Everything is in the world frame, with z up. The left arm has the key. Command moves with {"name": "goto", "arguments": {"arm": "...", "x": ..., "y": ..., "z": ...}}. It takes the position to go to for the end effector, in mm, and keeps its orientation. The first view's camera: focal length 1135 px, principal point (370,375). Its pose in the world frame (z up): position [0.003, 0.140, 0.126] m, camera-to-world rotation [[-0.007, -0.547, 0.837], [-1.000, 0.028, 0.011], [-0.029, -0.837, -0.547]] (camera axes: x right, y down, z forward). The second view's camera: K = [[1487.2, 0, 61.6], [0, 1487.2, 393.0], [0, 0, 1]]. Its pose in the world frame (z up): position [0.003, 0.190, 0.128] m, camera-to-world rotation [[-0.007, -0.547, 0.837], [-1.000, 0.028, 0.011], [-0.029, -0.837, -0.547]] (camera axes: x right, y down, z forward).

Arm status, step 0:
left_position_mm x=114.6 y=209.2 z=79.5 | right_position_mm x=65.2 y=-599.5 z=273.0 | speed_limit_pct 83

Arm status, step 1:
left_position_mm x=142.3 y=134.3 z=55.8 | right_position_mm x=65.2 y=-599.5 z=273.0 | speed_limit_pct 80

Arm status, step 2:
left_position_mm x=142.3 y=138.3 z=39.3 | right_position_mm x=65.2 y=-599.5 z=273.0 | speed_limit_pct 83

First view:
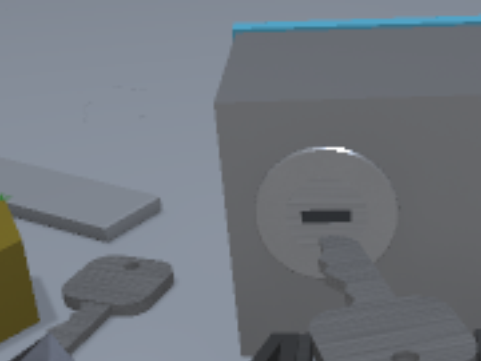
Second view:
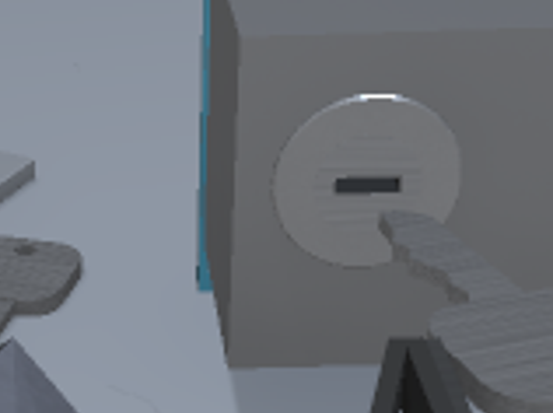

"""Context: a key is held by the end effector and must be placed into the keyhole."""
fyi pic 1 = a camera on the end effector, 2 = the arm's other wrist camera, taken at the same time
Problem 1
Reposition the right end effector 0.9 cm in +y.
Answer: {"name": "goto", "arguments": {"arm": "right", "x": 65.2, "y": -590.5, "z": 273.0}}
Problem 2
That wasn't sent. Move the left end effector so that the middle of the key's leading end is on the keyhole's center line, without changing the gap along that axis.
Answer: {"name": "goto", "arguments": {"arm": "left", "x": 142.3, "y": 138.8, "z": 38.6}}
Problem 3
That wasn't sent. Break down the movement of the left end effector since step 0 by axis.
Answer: x=27.7 y=-70.9 z=-40.2
